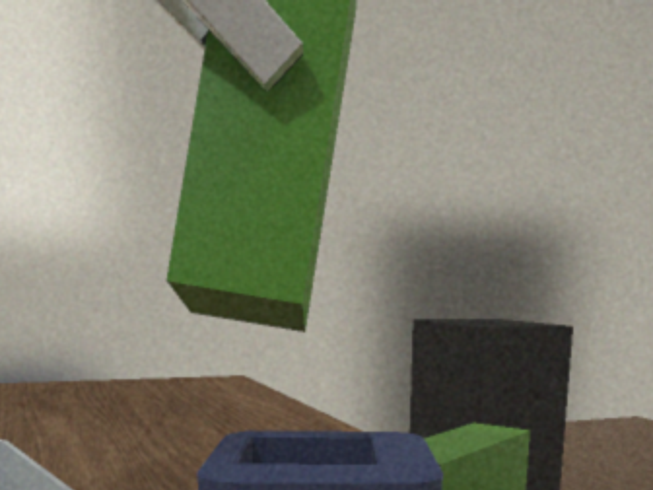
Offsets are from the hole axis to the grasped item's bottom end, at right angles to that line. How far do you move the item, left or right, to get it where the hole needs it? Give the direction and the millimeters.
21 mm right
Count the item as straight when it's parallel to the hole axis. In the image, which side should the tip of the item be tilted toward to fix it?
Right
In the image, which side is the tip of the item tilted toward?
Left
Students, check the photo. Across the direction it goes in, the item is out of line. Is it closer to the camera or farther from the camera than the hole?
Farther
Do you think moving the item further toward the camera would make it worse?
No
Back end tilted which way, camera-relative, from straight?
Away from the camera.
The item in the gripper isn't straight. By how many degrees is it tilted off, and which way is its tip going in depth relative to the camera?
15.0°, tip toward the camera
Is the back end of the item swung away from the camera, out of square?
Yes
